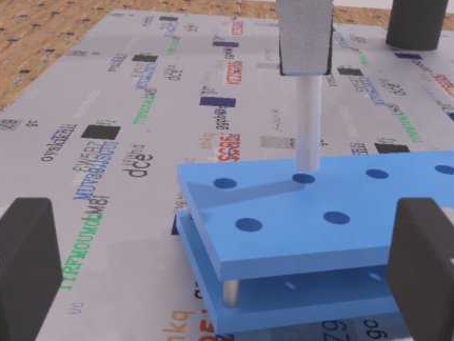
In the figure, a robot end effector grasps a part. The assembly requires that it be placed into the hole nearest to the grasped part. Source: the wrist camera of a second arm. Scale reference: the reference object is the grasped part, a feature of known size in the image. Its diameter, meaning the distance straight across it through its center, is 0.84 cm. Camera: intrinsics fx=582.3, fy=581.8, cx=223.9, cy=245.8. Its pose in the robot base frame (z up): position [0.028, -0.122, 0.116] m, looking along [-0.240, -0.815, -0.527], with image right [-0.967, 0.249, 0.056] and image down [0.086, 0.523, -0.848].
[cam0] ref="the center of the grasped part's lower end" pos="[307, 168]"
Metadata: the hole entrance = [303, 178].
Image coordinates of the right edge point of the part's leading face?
[319, 168]
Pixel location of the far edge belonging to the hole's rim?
[304, 173]
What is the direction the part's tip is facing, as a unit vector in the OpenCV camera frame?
[0.04, 0.92, 0.39]
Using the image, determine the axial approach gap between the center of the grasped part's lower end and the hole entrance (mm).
5.0
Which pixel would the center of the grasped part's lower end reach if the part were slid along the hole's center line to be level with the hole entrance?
[305, 181]
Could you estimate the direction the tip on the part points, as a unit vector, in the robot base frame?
[-0.06, 0.18, -0.98]
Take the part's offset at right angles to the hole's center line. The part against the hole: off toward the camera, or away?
toward the camera
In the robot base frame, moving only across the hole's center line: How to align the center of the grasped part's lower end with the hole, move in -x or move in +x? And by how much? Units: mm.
0.2 mm -x
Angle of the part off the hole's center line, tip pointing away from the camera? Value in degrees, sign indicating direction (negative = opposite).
-7.9
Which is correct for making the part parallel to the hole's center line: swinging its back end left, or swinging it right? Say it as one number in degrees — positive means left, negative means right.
-7.2
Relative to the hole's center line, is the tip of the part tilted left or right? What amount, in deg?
7.2° right
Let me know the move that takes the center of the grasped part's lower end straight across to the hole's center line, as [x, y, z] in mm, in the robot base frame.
[-0.2, -2.6, 0.0]
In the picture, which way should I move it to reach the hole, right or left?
left
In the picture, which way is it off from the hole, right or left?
right
